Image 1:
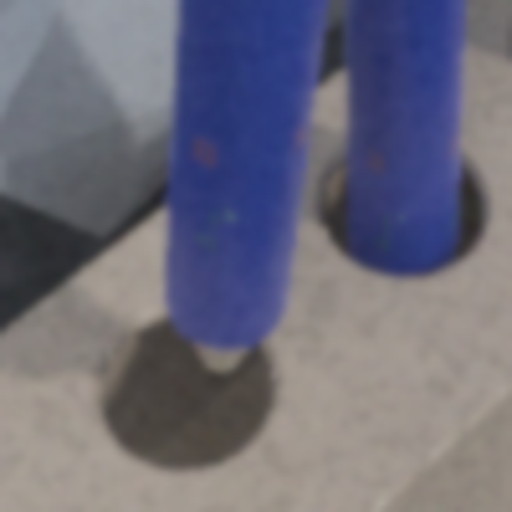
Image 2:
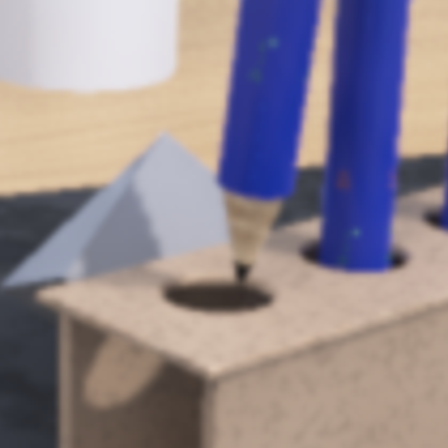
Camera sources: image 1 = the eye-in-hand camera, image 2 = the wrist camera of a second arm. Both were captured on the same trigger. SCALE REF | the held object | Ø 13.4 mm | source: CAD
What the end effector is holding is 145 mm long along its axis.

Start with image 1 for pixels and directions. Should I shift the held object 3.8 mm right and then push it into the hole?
No. That move goes the wrong way. Tilt the held object's rear end 5° left and 5° to the far side, pivoting on its leading end. Move the held object 3.8 mm left. Then push it straight in.
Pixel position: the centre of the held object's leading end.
[219, 373]
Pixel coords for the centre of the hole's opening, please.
[185, 383]
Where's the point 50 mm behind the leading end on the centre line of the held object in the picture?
[240, 129]
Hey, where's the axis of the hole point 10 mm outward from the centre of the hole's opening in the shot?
[180, 333]
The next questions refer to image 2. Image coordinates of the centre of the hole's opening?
[218, 292]
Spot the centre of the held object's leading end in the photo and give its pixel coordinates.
[240, 283]
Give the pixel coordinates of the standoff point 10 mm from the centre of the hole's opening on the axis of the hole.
[220, 237]
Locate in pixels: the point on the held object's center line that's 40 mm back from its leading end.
[271, 62]
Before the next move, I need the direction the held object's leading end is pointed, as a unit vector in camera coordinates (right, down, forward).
[-0.12, 0.85, 0.52]
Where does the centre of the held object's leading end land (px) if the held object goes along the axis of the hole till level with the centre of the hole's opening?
[240, 292]
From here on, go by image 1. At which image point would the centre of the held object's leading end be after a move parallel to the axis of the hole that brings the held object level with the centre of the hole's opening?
[219, 382]
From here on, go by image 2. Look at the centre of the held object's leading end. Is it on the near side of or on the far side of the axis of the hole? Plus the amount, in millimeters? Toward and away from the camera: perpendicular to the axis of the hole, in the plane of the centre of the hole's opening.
far side, 0.1 mm
